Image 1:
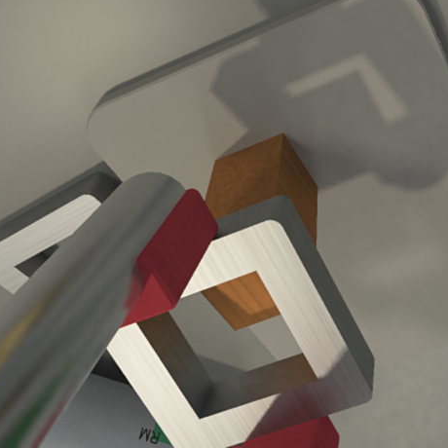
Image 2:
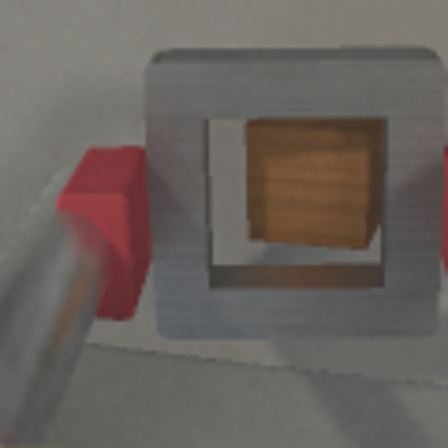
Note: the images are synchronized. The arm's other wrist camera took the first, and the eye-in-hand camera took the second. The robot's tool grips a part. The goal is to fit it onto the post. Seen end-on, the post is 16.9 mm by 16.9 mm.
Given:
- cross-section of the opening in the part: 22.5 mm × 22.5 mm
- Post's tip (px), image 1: [252, 289]
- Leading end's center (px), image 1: [239, 315]
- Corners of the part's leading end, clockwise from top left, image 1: [95, 265], [287, 191], [378, 363], [198, 422]
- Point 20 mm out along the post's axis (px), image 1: [238, 392]
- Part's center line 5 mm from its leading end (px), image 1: [231, 334]
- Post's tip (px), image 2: [305, 187]
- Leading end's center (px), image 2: [295, 185]
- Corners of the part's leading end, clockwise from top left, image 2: [150, 49], [438, 47], [430, 310], [163, 312]
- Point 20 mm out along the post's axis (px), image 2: [265, 241]
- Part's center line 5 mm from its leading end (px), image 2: [296, 197]
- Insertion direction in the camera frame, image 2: [0.25, -0.32, 0.92]
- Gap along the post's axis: 4.8 mm
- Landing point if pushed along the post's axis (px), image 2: [304, 173]
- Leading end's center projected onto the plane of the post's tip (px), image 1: [242, 293]

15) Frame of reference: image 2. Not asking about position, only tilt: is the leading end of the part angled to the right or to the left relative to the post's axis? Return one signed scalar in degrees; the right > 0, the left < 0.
-15

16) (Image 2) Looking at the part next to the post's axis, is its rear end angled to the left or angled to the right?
Right

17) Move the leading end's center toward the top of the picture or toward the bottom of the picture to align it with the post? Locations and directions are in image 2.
Down

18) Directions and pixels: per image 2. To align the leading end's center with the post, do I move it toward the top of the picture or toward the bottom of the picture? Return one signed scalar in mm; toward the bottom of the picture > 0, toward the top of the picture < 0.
2.0
